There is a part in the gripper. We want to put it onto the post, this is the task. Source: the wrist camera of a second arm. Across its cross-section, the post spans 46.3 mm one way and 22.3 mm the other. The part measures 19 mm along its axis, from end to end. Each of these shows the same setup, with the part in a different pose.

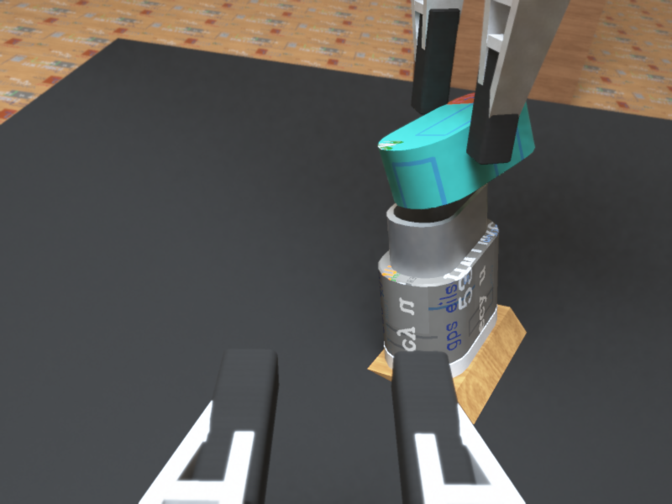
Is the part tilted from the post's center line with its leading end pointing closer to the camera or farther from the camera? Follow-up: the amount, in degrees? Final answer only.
2° closer

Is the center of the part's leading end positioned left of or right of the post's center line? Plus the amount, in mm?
8 mm right

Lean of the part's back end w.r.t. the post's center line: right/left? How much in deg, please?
13° left

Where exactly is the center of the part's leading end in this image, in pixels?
(465, 173)

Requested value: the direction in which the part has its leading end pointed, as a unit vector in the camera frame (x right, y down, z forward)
[0.31, 0.86, 0.40]

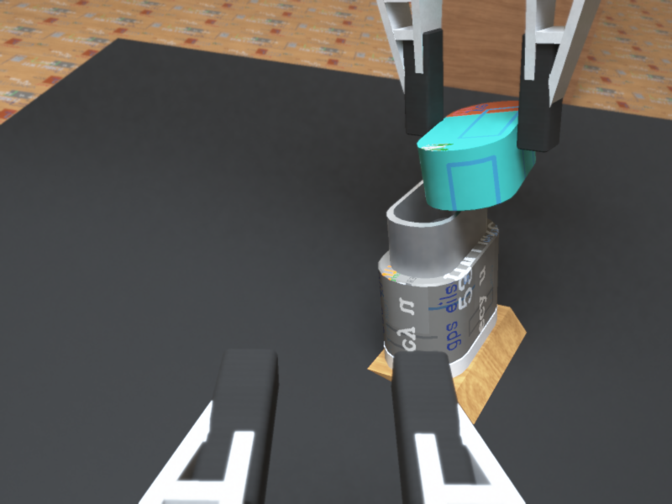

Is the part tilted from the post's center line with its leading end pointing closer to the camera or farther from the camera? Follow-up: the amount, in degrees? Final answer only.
3° closer

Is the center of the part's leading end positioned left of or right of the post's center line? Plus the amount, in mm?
14 mm right

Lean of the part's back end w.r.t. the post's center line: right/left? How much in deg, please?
7° left

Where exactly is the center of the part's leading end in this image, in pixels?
(482, 179)

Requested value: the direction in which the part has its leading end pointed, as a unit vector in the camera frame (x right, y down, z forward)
[0.21, 0.88, 0.42]
